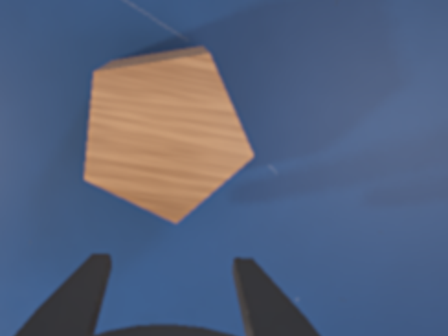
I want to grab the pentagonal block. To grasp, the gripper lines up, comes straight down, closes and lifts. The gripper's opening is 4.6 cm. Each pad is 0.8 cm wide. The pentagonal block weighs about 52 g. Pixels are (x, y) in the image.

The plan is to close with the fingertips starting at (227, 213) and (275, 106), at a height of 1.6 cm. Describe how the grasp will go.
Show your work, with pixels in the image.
Way in: clear.
Between the pads: nothing. They close 0.2 cm to the side of it.
Answer: The fingers miss it, and close on air.
